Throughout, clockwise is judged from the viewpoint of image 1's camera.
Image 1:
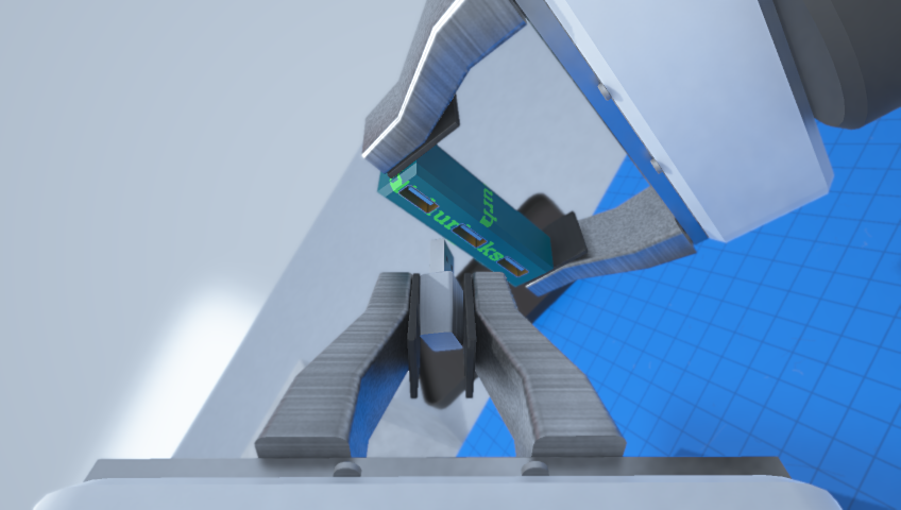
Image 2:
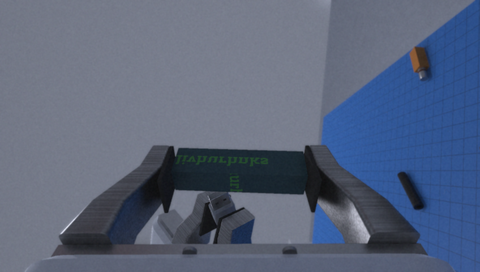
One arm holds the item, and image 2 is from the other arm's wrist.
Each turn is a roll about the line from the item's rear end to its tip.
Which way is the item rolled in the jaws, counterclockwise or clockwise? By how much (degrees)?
counterclockwise, 16°
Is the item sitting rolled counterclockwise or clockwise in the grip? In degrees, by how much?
counterclockwise, 16°
